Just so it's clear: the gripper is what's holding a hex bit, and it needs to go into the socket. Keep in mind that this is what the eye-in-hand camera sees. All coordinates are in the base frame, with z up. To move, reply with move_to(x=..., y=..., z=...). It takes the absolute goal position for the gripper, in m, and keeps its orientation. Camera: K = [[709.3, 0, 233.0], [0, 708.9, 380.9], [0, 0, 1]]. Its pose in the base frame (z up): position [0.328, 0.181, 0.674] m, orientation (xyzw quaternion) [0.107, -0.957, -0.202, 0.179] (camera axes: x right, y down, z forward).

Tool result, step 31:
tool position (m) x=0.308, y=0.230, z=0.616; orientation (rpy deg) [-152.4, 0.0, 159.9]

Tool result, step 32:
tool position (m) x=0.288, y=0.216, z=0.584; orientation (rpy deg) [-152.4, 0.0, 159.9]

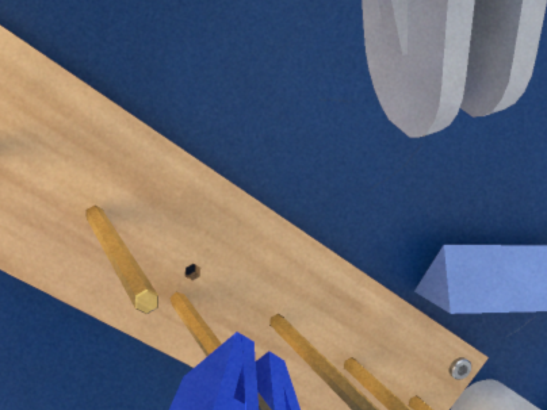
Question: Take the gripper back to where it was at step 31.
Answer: move_to(x=0.308, y=0.230, z=0.616)
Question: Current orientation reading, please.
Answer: [-152.4, 0.0, 159.9]
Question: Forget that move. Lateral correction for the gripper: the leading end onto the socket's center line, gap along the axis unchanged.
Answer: move_to(x=0.286, y=0.210, z=0.584)
